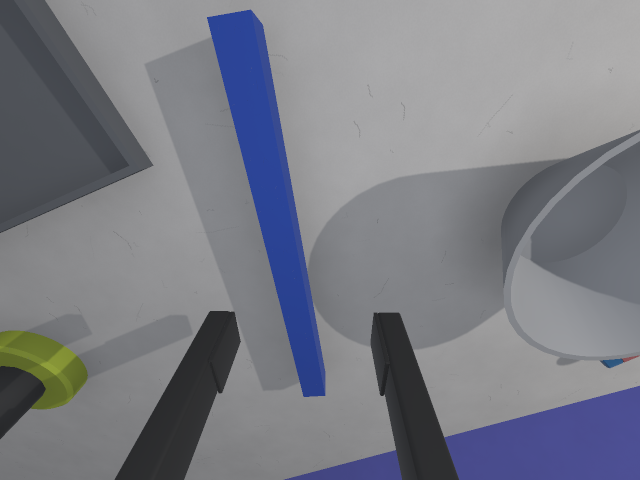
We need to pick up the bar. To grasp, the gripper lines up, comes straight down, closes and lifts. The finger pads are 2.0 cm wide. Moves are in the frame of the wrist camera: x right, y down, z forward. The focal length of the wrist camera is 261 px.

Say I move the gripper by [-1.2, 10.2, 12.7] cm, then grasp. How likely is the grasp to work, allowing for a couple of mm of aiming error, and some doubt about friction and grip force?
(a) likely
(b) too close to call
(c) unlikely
b

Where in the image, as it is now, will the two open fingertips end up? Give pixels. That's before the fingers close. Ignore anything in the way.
[266, 388] and [332, 389]

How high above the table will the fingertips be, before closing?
1.0 cm
